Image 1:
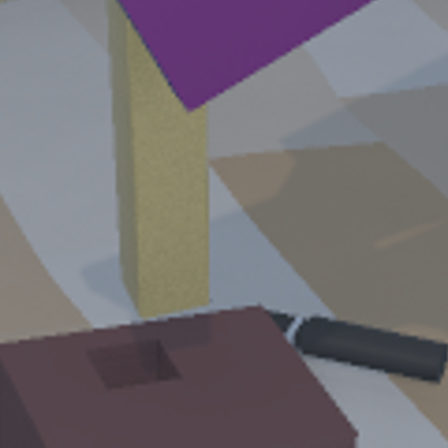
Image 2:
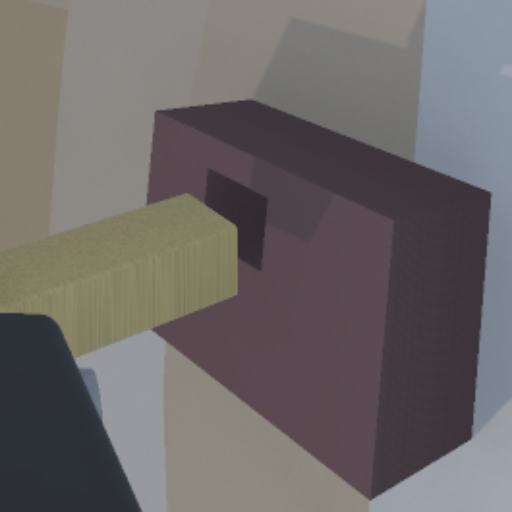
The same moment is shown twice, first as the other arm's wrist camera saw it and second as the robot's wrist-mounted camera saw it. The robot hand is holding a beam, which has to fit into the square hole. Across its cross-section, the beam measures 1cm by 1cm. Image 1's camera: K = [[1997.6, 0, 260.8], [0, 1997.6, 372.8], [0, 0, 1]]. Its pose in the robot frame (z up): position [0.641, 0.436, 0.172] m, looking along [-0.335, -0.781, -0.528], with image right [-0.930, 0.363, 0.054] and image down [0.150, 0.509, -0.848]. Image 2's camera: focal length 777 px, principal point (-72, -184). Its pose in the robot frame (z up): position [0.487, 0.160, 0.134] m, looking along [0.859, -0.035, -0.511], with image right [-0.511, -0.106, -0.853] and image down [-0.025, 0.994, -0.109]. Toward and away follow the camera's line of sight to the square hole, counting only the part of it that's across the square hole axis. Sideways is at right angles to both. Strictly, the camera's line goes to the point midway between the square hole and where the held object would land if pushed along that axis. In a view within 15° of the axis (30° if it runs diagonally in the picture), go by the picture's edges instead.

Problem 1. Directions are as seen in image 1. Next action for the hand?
Swing the beam's rear end 3° right and 10° away from the camera, pivoting on its tip. Move the beam 4.2 mm left and 1.8 mm towards the camera. Then slide it straight in.

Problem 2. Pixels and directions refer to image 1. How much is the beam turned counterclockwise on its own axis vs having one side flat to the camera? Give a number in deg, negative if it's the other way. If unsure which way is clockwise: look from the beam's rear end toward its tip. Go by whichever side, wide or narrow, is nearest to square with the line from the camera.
16
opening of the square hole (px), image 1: (132, 363)
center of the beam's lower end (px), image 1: (165, 289)
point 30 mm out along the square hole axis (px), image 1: (137, 168)
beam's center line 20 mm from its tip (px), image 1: (161, 171)
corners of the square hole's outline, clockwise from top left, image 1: (83, 349), (157, 338), (182, 377), (107, 389)
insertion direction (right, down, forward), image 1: [-0.05, 0.85, 0.53]
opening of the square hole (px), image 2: (233, 217)
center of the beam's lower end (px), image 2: (210, 242)
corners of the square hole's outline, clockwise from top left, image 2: (207, 167), (267, 197), (261, 272), (201, 236)
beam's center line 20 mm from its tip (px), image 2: (94, 282)
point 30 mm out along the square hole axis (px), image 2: (88, 252)
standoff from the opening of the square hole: 11.0 mm
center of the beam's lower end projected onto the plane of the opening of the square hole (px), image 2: (259, 229)
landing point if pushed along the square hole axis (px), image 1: (162, 357)

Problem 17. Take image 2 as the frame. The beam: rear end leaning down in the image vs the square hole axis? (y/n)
yes

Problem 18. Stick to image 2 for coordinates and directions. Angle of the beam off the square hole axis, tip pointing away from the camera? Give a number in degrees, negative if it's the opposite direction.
-10
